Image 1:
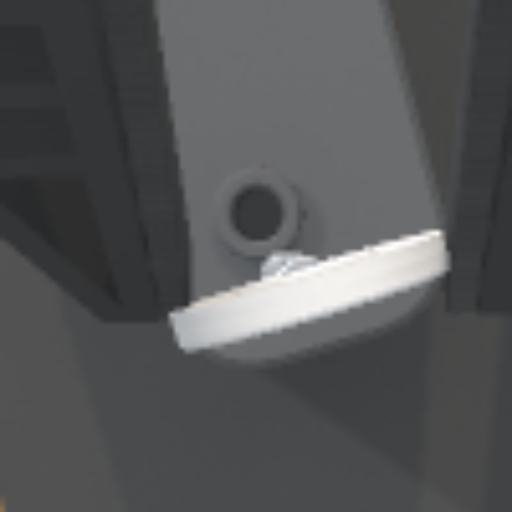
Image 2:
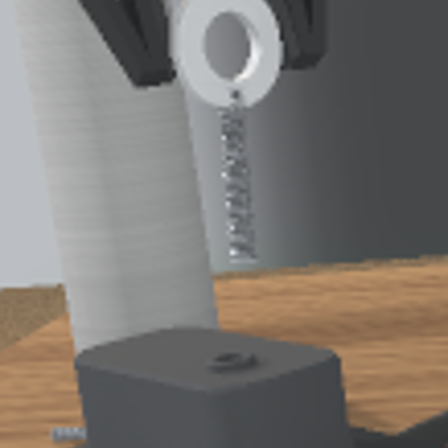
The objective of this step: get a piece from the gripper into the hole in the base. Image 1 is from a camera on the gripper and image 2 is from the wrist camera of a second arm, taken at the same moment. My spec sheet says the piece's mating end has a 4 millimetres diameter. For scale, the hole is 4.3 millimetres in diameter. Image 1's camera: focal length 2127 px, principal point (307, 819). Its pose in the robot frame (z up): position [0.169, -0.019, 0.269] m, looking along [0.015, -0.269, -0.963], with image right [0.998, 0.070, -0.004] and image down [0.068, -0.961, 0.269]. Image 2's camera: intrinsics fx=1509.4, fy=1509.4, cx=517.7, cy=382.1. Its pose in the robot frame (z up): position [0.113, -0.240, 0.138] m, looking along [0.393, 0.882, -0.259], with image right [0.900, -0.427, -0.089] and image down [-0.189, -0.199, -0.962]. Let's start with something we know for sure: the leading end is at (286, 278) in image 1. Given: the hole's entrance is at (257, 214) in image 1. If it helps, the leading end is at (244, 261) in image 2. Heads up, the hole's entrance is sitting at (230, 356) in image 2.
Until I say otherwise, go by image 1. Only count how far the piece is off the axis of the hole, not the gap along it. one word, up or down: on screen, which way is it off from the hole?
down

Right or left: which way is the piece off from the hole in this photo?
It's off to the right.

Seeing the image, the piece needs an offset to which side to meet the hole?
The left

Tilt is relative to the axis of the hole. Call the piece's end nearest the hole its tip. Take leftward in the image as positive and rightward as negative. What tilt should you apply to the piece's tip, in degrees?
-3.6°

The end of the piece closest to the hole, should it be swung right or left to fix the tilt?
It should be swung right.
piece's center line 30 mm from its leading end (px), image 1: (309, 290)
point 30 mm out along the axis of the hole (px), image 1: (245, 212)
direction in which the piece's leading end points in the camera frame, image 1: [-0.06, -0.27, 0.96]
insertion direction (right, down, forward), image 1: [0.00, -0.27, 0.96]
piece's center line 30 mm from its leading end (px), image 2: (228, 52)
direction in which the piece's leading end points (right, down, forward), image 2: [0.03, 0.97, 0.23]
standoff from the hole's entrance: 14.9 mm
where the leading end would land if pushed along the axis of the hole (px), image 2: (257, 359)
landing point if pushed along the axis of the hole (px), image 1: (288, 274)

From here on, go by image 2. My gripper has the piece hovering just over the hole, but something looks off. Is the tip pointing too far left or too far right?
Too far left.

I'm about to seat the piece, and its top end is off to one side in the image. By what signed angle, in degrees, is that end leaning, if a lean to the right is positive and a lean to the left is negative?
3.5°
